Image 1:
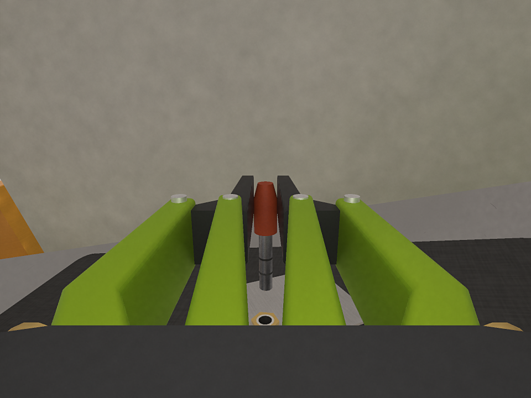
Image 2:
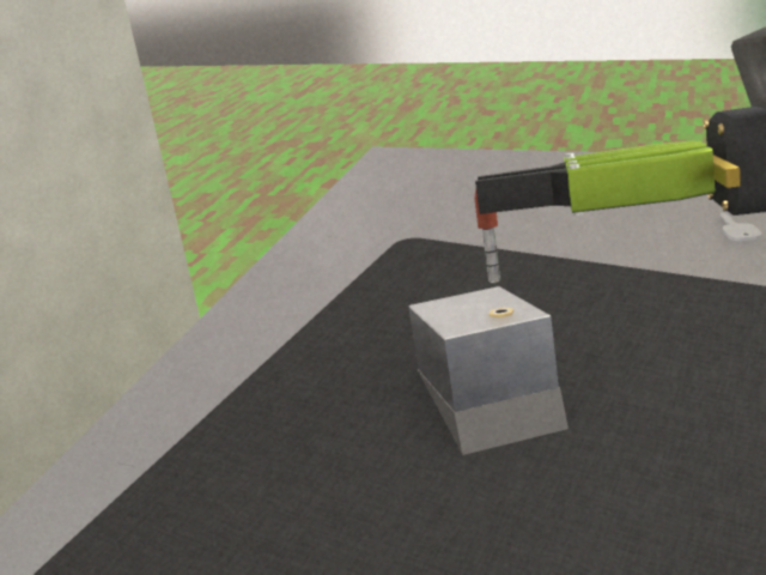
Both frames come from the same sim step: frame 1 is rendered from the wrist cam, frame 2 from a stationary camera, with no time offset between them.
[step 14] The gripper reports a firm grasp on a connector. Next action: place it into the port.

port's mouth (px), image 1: (265, 320)
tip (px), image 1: (265, 288)
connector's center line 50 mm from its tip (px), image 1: (265, 189)
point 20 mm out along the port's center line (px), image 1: (265, 284)
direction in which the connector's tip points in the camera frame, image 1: [0.01, 0.96, 0.27]
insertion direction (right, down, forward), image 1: [0.00, 0.96, 0.27]
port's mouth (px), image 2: (501, 311)
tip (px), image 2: (494, 281)
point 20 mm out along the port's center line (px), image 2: (496, 275)
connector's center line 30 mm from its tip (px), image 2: (488, 226)
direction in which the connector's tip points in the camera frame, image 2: [0.15, 0.96, 0.24]
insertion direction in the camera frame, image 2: [0.15, 0.96, 0.24]
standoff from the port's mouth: 17 mm
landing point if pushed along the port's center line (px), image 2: (498, 311)
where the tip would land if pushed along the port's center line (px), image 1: (265, 318)

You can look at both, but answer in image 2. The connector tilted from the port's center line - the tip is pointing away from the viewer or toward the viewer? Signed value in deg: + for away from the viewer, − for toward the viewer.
0

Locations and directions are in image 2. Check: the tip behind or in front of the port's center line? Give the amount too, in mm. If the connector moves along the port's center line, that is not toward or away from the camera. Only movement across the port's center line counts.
behind, 1 mm
